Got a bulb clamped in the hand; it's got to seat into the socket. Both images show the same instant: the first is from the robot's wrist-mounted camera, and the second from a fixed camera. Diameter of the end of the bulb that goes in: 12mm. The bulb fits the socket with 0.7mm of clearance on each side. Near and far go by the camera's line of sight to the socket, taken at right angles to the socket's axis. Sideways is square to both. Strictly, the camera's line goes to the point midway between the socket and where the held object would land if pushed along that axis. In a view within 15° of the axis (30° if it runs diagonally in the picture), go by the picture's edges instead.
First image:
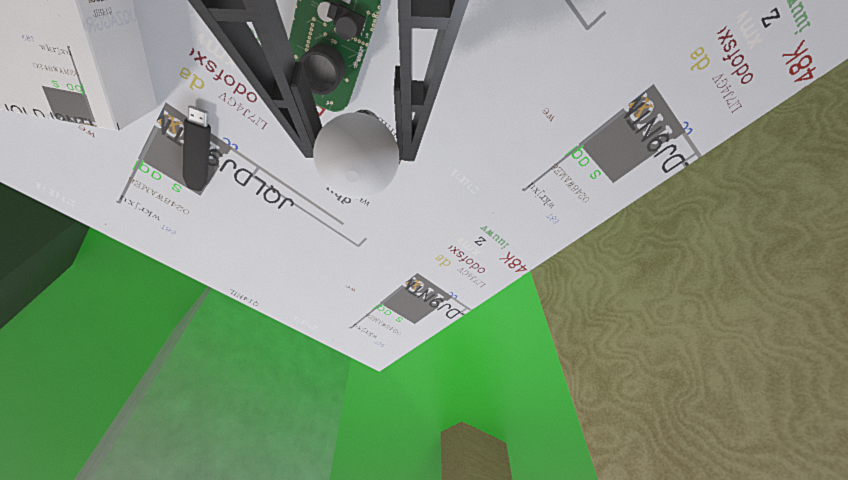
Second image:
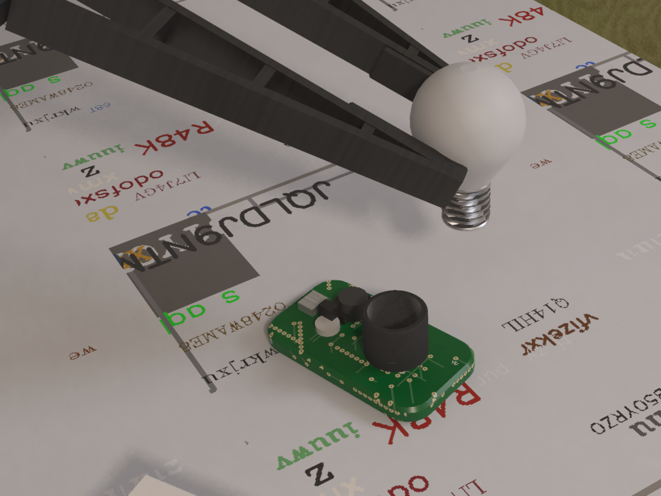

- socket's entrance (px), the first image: (318, 73)
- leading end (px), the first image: (365, 124)
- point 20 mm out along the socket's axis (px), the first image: (305, 89)
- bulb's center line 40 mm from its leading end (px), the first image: (352, 175)
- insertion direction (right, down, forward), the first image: [0.00, -0.61, 0.79]
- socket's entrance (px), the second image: (394, 310)
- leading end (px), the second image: (465, 218)
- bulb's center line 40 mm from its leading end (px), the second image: (468, 70)
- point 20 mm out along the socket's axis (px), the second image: (391, 246)
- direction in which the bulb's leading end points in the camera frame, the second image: [0.06, 0.81, 0.59]
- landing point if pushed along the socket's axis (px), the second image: (465, 270)
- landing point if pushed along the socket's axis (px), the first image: (370, 109)
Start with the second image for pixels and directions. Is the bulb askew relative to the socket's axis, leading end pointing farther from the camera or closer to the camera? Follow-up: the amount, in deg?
closer, 1.9°
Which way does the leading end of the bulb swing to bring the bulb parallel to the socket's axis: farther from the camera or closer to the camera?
farther
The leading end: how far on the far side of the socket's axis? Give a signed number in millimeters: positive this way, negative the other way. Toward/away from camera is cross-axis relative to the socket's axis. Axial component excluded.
+15.1
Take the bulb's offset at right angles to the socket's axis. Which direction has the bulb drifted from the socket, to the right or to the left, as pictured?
It has drifted to the right.
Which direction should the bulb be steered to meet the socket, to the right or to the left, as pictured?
It should be steered to the left.
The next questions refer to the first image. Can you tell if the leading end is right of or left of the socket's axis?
right
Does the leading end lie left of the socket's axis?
no
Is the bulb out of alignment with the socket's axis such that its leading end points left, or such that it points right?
left
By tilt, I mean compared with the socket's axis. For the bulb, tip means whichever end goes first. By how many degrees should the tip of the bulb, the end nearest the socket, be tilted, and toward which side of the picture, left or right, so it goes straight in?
1.7° to the right
